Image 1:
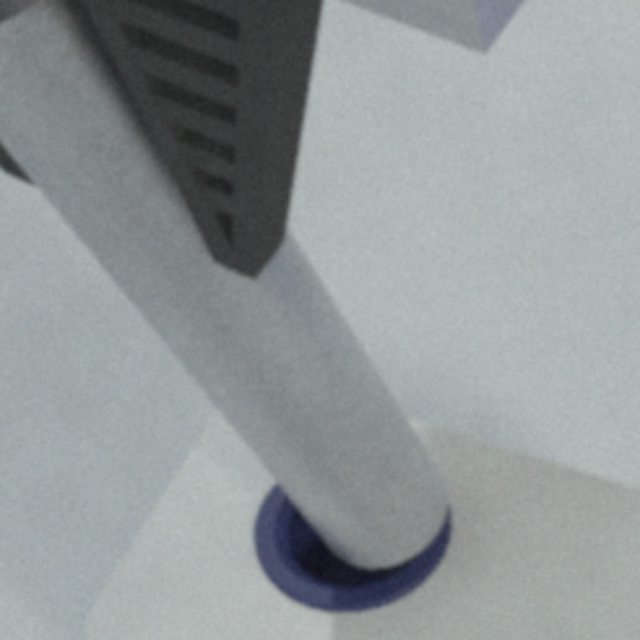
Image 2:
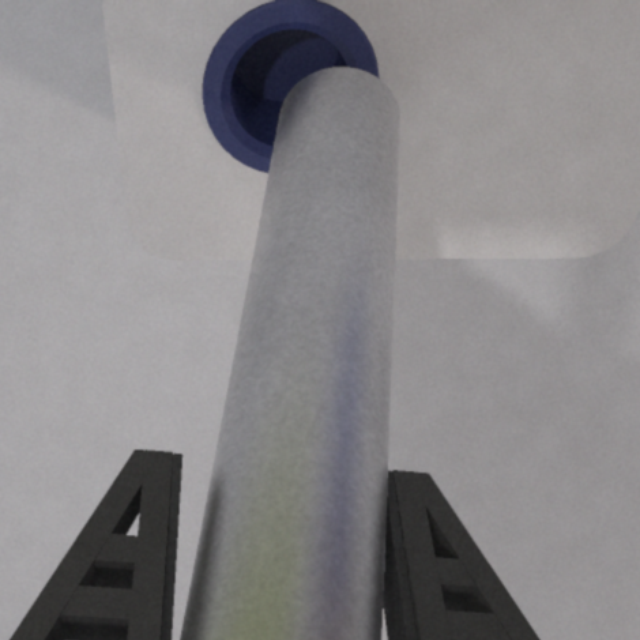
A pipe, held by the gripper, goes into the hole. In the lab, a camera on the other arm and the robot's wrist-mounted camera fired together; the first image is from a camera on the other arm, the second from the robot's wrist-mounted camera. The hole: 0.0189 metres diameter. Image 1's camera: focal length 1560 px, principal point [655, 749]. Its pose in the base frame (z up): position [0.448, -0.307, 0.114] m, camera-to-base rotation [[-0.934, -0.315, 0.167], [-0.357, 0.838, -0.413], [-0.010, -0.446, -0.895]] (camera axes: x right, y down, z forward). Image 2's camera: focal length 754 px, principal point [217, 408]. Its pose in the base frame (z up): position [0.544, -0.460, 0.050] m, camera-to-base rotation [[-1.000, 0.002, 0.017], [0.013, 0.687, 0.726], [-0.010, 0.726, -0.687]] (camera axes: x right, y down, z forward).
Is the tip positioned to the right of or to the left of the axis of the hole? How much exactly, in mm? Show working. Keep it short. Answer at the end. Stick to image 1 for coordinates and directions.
Tip at [384, 508], hole at [352, 524]
Gap along the axis ≈ 8.0 mm
Pushed straight in, it lands at [394, 542]
Its miss has a component of 35.3 px to the right
Scale that way ≈ 7.23 px/mm
Offset = 35.3 / 7.23 = 4.9 mm
Final answer: Right, 4.9 mm

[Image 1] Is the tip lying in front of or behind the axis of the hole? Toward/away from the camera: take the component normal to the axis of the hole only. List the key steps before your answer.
Image 1: tip at [384, 508], hole at [352, 524]
Image 2: tip at [339, 123], hole at [290, 96]
Let g be the gap along the axis, d the offset away from image 1's camera, and s the offset to the right in image 1
s ≈ 4.9 mm
In image 1 it looks 0.8 mm out along the axis: 0.59 g + 0.81 d - 0.01 s = 0.8
In image 2 it looks 5.0 mm out along the axis: 0.41 g - 0.8 d - 0.44 s = 5.0
Solving: g = 8.1 mm, d = -4.8 mm
Final answer: In front

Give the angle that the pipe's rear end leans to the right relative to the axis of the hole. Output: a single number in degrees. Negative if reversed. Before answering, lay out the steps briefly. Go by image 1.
Tip at [384, 508]
50 mm back along its center line: [214, 269]
If it were straight, that would be at [306, 232]
The difference has a component of 99.3 px to the left
At about 9.59 px/mm, that's 99.3 / 9.59 = 10.4 mm
Its rear end leans asin(10.4 / 50) = 12° that way, so its tip points to the right
Final answer: -12

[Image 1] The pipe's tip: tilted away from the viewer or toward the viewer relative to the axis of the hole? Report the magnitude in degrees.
Away, 1 deg

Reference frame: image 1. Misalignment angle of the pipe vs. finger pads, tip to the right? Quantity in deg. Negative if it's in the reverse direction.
+8
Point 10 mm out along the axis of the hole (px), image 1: [338, 481]
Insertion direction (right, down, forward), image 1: [0.01, 0.45, 0.90]
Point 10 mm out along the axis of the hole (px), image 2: [294, 125]
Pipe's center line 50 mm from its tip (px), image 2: [308, 388]
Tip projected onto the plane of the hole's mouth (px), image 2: [333, 99]

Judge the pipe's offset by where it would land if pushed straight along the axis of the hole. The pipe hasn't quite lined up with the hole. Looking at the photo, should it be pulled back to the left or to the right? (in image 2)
It should be pulled back to the left.

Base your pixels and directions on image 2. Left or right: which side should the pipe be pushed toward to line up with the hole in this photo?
left
